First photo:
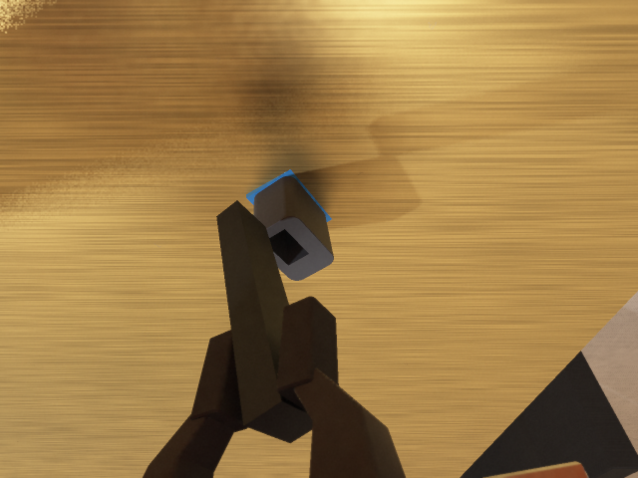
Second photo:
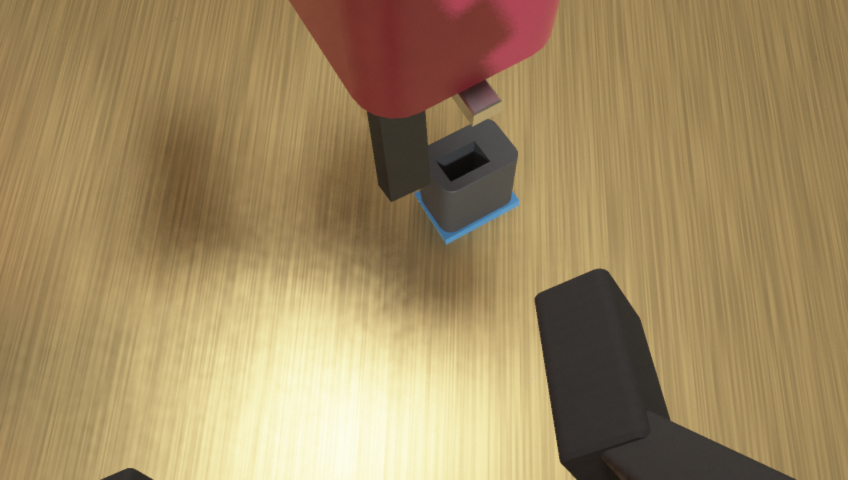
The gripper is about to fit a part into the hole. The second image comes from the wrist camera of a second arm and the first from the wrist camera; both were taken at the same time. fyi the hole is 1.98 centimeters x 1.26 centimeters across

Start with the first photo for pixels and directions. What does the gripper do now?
Tilt the part's back end 9.6° to the left and 3.4° away from the viewer, pivoting on its tip. Move the part 20 mm to the right and 22 mm away from the viewer. Then push it straight in.

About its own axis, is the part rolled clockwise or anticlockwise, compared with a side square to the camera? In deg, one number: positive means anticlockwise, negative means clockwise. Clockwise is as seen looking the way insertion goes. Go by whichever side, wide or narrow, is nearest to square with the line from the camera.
30.8
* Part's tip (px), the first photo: (241, 221)
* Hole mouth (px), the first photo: (286, 248)
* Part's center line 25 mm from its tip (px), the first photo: (250, 259)
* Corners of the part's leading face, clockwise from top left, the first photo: (216, 216), (237, 200), (265, 226), (246, 241)
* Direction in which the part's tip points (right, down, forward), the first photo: [-0.28, -0.59, 0.76]
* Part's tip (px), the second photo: (404, 184)
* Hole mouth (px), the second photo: (462, 161)
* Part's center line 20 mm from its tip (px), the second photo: (400, 149)
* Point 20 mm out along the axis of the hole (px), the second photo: (464, 132)
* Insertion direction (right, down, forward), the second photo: [0.02, 0.47, 0.88]
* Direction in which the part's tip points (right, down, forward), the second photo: [0.06, 0.62, 0.78]
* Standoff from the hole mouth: 8 mm
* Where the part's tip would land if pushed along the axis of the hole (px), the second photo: (405, 194)
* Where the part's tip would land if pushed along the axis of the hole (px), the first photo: (242, 210)

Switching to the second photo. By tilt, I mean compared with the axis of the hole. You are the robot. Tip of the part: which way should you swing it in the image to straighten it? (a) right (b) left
b

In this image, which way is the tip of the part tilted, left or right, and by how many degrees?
Right, 1.9 degrees
